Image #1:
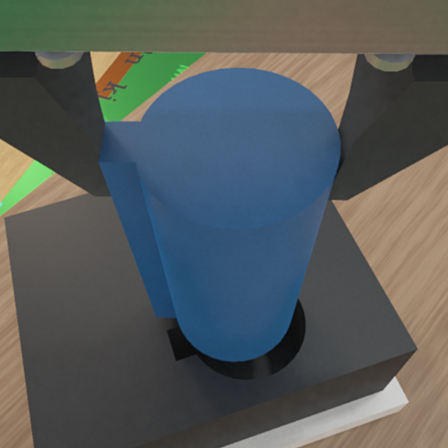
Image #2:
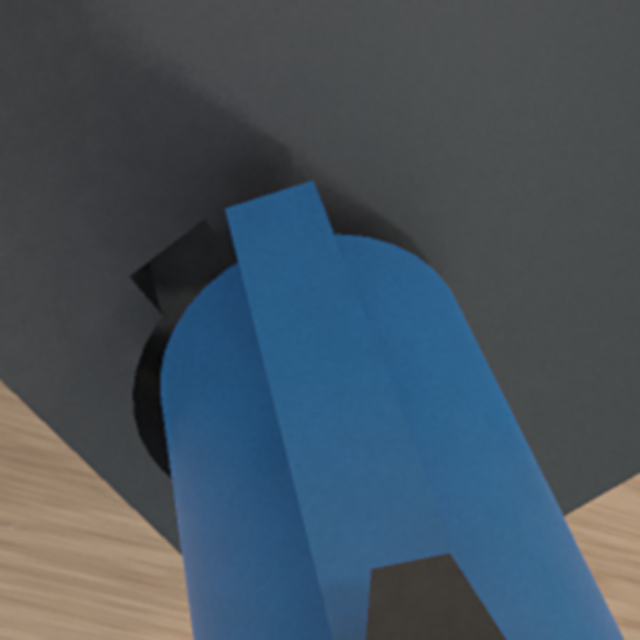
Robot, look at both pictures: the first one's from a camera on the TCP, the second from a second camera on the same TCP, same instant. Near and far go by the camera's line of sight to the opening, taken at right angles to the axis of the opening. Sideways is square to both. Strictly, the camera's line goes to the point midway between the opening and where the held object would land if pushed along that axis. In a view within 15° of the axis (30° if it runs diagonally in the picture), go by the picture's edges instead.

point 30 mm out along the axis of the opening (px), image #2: (338, 541)
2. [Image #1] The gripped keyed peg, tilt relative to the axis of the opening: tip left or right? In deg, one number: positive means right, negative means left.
-1.2
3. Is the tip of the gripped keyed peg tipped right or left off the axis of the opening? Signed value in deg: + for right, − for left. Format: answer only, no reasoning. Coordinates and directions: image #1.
-1.2
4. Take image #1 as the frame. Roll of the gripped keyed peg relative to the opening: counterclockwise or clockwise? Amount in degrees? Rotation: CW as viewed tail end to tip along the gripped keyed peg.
19.8° clockwise
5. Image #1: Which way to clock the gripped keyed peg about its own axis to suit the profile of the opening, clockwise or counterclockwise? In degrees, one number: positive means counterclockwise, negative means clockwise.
19.8
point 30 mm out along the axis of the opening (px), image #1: (246, 276)
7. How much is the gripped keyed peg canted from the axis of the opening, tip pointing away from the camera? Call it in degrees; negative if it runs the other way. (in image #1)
3.3
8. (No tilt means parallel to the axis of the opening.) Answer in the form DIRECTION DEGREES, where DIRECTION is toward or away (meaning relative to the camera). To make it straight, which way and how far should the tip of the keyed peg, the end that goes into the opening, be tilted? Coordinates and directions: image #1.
toward 3.3
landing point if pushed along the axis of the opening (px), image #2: (303, 355)
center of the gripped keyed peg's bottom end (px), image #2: (312, 376)
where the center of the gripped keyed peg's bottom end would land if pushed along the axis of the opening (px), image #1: (233, 310)
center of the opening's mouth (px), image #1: (245, 321)
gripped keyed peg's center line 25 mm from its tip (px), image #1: (234, 269)
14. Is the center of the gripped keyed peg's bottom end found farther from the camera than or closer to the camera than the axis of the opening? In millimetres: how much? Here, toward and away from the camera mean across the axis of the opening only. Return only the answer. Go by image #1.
3.7 mm farther
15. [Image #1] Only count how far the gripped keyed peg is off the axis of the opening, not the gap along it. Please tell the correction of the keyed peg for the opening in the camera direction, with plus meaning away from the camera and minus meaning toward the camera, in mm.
-3.7 mm
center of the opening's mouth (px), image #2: (281, 389)
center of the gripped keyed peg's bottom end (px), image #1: (233, 304)
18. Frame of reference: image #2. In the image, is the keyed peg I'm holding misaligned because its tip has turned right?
Yes
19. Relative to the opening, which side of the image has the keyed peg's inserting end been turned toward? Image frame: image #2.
Right
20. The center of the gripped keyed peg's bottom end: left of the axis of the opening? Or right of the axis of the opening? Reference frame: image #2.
right
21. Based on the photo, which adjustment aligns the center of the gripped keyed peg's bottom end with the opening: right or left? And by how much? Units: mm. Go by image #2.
4.1 mm left
